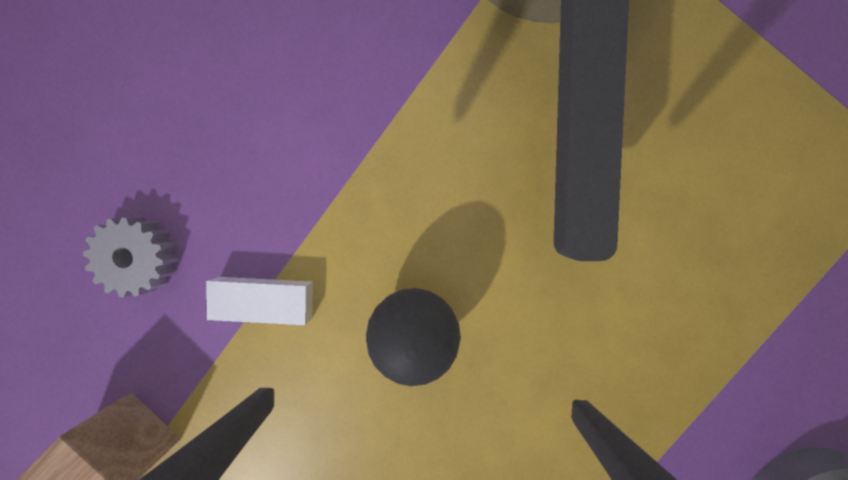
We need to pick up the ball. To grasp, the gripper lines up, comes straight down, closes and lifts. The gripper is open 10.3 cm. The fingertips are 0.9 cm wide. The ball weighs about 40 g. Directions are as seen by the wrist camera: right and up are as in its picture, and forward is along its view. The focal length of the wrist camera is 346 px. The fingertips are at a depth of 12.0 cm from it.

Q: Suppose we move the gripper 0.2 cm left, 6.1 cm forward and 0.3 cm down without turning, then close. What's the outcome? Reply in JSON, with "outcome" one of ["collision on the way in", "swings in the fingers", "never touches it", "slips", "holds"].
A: {"outcome": "holds"}
